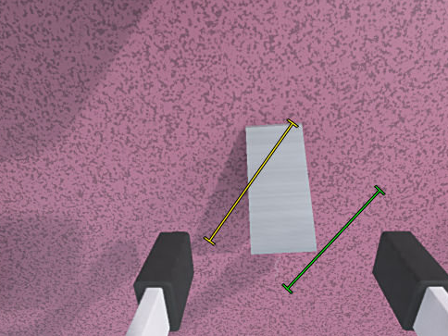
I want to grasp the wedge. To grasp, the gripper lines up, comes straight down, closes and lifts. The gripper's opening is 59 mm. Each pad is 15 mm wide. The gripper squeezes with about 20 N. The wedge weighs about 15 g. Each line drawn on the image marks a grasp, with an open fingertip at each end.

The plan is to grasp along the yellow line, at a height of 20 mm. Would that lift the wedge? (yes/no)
no
